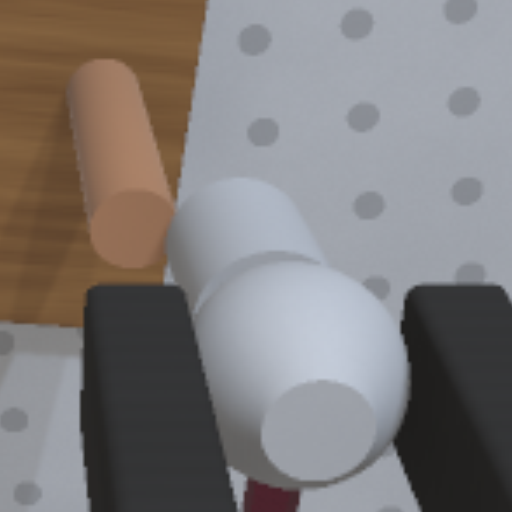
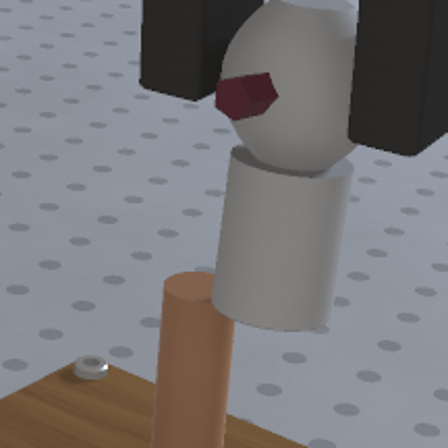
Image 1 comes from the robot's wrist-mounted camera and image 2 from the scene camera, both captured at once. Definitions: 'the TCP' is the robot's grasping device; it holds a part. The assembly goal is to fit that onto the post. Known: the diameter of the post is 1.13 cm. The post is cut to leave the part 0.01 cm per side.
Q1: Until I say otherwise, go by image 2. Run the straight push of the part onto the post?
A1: No. Tilt the part's rear end 2.1 deg left and 4.1 deg toward the camera, pivoting on its leading end. Move the part 10.7 mm left and 7.2 mm away from the camera. Then guide it straight on.
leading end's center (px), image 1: (235, 242)
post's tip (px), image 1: (134, 229)
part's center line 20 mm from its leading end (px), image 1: (266, 312)
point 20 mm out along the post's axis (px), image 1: (152, 310)
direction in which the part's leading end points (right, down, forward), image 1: [0.00, -0.31, 0.95]
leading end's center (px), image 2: (271, 308)
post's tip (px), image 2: (200, 286)
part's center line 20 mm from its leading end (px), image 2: (289, 178)
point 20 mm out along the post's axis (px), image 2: (211, 162)
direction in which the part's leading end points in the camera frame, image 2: [-0.12, 0.96, 0.26]
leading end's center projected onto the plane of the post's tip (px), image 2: (270, 314)
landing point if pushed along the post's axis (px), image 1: (234, 239)
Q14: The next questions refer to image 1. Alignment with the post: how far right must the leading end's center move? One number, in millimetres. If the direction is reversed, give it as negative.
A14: -11.7
